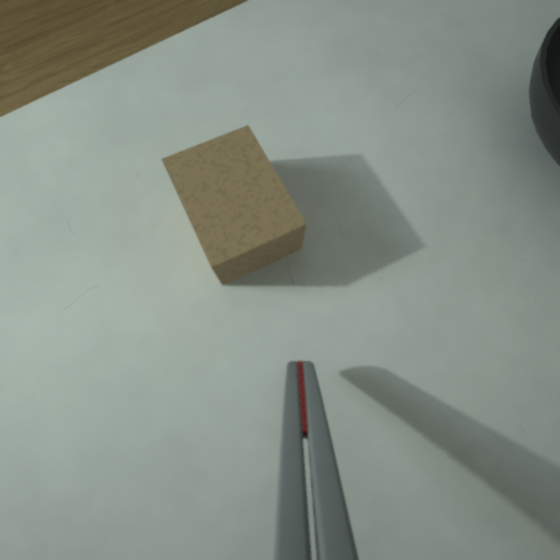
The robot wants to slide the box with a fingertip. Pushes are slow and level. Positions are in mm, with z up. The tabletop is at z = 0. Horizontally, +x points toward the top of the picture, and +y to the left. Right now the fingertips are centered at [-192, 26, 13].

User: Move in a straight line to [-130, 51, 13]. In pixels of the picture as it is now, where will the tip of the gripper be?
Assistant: [248, 237]

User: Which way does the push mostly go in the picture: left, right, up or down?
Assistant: up

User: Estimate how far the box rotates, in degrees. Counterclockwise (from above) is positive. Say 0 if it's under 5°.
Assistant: 0

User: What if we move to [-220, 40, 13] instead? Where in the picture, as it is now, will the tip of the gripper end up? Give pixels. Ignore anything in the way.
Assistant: [267, 432]
